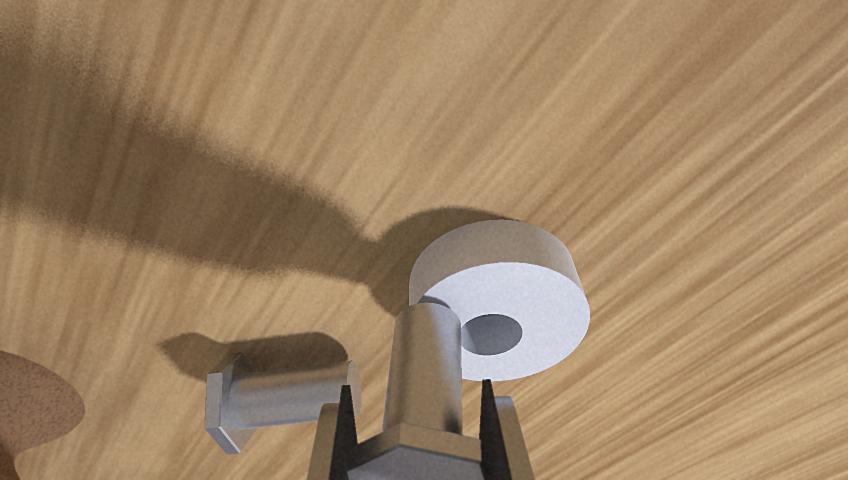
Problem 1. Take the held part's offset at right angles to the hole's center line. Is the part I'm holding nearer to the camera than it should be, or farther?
It's nearer than it should be.

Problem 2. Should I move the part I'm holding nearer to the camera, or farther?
I should move it farther.

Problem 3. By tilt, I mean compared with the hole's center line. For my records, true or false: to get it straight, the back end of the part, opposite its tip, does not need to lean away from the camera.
False

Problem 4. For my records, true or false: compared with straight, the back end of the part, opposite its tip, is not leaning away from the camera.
True

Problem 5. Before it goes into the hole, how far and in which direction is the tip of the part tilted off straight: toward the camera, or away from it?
2° away from the camera

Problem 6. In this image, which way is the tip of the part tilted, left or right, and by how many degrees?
Right, 3 degrees

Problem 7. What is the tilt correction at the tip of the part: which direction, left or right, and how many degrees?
Left, 3°

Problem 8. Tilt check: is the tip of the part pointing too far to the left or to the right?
right

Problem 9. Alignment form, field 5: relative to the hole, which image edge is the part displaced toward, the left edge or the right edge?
Left edge

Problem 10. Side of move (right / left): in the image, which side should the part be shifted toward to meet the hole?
Right

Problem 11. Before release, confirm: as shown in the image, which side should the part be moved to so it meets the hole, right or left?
Right
